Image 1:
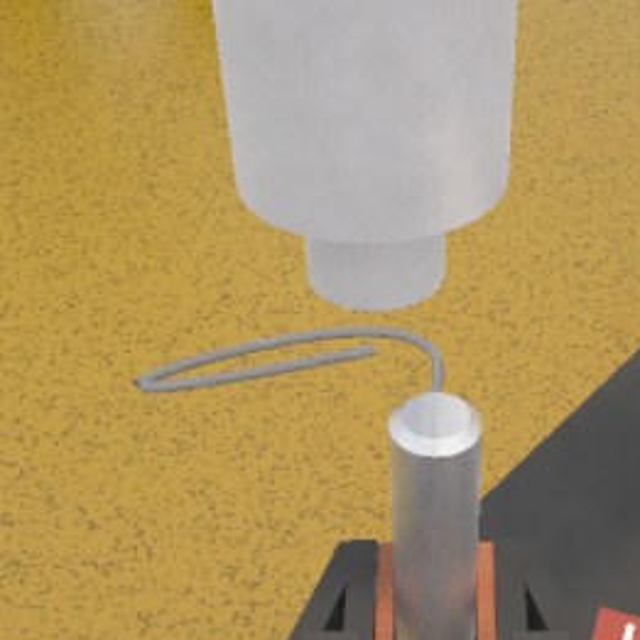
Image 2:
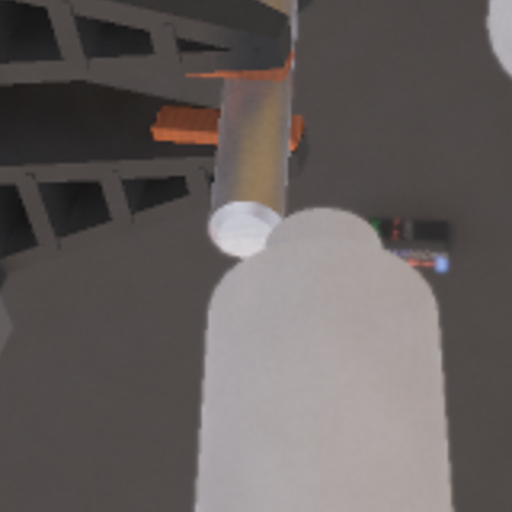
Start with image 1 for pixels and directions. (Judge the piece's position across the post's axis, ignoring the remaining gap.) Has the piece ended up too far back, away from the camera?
Yes
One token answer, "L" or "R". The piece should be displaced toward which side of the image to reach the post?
R
